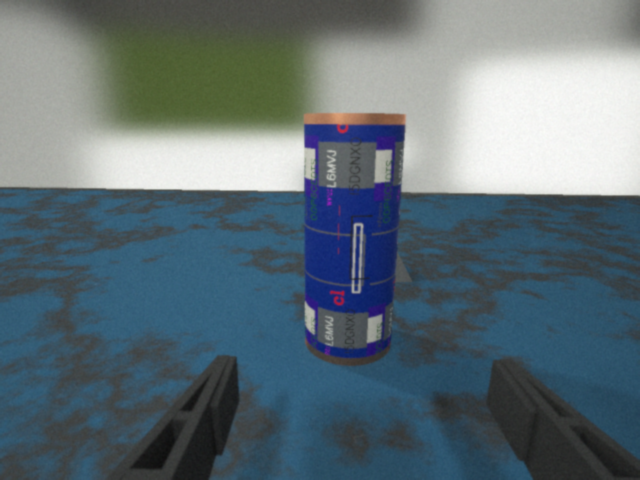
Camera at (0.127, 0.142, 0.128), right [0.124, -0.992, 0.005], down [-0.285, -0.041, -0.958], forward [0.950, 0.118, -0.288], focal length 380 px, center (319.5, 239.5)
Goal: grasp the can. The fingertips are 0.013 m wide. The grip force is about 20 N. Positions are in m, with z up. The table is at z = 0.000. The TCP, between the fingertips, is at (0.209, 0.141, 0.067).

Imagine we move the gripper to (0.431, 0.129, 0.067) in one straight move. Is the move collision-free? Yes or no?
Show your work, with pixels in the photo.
Path of the gripper's tip: (363, 379) to (381, 205)
Height above the table: 0.067 m to 0.067 m
After 0.112 m, a finger hits the can at (316, 235).
Answer: No

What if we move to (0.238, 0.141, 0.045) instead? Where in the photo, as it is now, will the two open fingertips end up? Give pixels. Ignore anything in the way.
(269, 379) and (455, 382)

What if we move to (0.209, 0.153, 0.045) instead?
(197, 442) and (428, 446)

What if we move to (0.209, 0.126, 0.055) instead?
(296, 422) and (542, 426)

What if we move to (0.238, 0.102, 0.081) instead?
(390, 290) and (599, 292)

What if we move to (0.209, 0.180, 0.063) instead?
(97, 377) and (332, 380)

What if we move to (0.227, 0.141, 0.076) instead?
(256, 312) and (474, 314)
